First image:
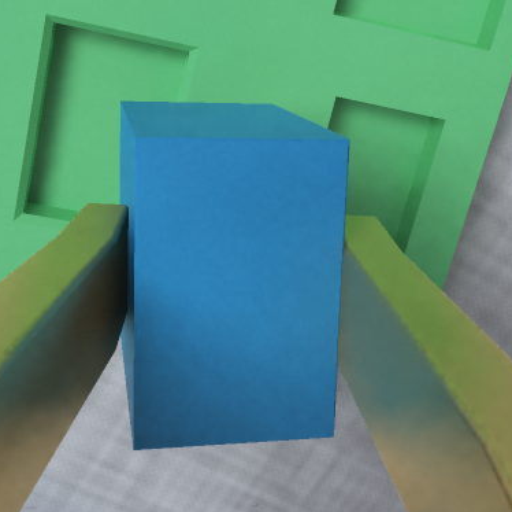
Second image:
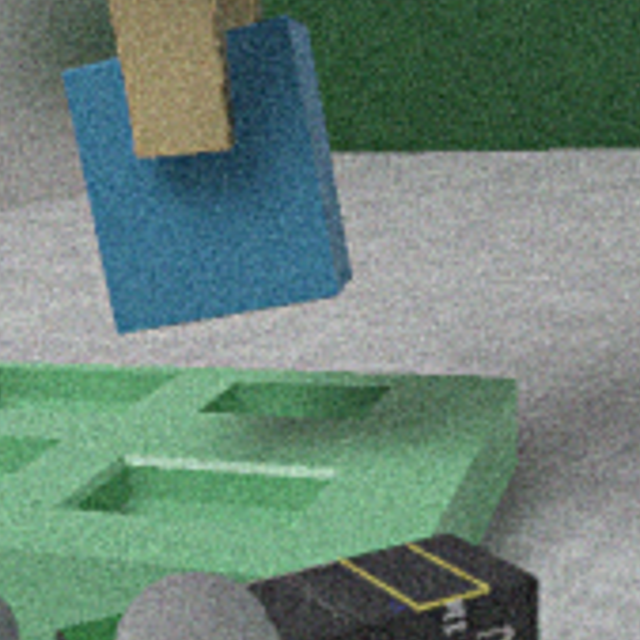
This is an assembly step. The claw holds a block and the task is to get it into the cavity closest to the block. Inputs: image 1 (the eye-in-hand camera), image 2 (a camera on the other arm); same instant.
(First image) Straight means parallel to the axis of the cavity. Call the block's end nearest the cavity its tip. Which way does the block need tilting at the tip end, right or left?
Right

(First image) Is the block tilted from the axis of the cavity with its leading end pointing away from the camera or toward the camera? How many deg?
8° away

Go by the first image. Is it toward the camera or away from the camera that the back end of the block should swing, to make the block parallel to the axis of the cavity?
away

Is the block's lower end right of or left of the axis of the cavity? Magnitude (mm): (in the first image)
23.3 mm right

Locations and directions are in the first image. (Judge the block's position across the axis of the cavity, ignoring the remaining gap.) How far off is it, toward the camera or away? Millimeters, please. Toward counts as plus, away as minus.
-7.4 mm

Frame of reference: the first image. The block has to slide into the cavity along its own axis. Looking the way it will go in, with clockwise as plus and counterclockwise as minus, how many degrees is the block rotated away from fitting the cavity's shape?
-10°

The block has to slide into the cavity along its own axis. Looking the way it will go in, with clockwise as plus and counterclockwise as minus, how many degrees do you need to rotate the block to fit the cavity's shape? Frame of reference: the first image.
+10°

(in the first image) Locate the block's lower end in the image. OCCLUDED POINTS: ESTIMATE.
[195, 215]

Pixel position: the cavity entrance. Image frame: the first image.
[104, 136]

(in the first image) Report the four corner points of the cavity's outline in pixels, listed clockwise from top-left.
[52, 23], [189, 53], [150, 238], [21, 215]

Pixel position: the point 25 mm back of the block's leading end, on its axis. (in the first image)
[209, 241]

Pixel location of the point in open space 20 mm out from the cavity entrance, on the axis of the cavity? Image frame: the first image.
[99, 157]

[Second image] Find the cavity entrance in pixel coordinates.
[198, 488]

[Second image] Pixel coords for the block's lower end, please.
[237, 306]

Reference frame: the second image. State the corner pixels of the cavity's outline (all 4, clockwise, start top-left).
[64, 505], [127, 457], [331, 471], [285, 525]

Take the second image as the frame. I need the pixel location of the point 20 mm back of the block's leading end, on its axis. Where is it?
[222, 225]

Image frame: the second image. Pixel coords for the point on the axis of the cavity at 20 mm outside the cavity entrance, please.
[193, 407]

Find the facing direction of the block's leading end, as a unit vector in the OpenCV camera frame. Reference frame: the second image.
[0.21, 0.97, 0.12]

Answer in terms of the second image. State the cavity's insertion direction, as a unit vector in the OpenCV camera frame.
[0.10, 0.97, 0.24]

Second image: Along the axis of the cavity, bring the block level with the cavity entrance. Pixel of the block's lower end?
[247, 456]

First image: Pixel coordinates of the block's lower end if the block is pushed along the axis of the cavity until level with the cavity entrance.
[189, 165]

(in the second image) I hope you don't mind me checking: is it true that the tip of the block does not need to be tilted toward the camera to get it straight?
Yes

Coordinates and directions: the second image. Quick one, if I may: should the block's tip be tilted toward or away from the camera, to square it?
Away
